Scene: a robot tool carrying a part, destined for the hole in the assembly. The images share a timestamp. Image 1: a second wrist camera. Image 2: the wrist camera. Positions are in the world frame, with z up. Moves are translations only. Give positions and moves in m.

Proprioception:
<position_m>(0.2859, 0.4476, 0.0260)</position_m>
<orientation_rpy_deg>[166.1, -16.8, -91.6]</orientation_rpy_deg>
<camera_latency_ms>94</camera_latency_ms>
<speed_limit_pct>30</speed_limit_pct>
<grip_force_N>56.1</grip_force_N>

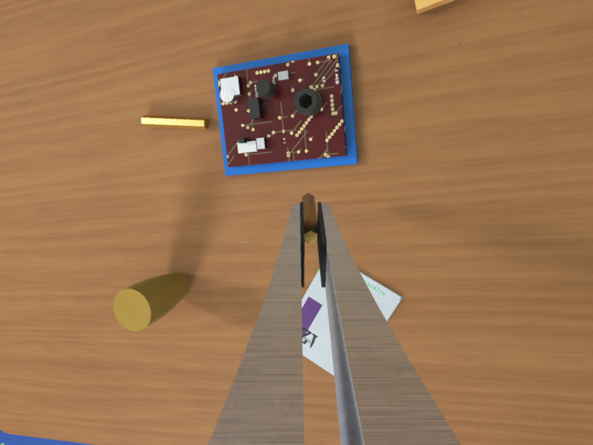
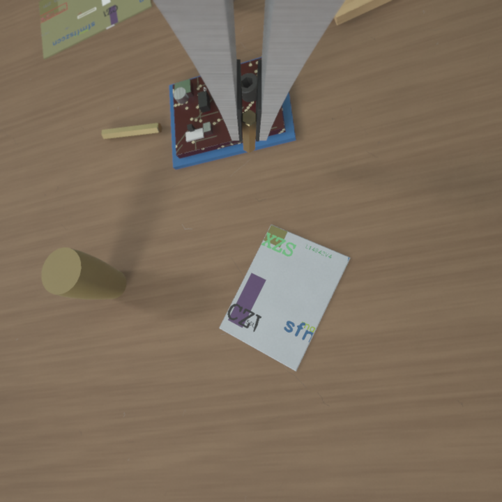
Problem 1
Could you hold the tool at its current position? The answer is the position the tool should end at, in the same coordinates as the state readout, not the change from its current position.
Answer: (0.2859, 0.4476, 0.0260)
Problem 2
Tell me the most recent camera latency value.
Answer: 94 ms
